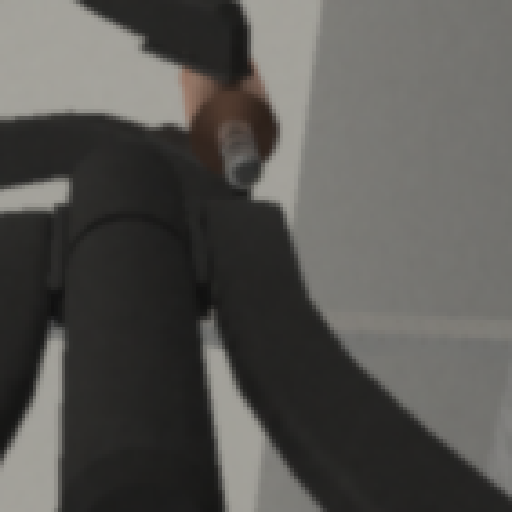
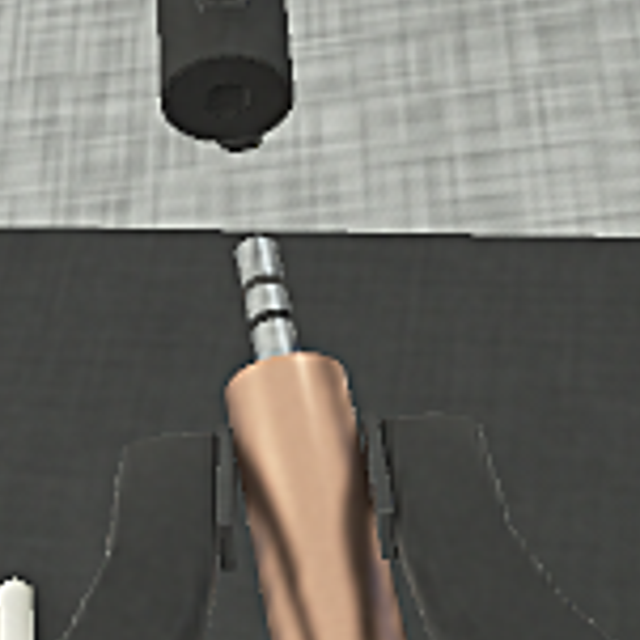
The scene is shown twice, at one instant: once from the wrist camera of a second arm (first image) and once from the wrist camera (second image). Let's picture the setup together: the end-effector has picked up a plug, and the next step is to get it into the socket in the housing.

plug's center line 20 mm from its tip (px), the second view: [299, 452]
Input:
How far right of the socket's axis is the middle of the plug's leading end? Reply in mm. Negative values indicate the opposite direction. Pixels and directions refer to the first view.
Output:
11.7
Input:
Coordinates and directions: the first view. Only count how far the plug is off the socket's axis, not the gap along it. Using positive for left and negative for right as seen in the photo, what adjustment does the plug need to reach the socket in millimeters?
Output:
+11.7 mm
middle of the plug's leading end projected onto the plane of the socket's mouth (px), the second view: [251, 190]
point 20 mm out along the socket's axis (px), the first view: [120, 115]
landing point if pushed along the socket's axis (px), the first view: [251, 198]
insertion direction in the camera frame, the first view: [-0.02, 0.39, -0.92]
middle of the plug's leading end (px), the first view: [245, 173]
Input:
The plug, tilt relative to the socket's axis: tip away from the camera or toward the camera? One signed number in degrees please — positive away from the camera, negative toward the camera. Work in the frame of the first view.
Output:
-6
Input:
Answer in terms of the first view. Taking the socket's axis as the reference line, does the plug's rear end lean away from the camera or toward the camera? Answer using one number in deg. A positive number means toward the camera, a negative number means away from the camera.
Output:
-6
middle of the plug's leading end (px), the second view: [255, 245]
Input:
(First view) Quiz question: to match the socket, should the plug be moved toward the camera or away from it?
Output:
Toward it
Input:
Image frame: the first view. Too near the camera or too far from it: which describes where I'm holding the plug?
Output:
Too far from it.
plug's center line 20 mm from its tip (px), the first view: [230, 118]
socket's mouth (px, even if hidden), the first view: [124, 193]
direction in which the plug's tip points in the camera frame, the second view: [-0.14, -0.83, 0.53]
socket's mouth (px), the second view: [227, 99]
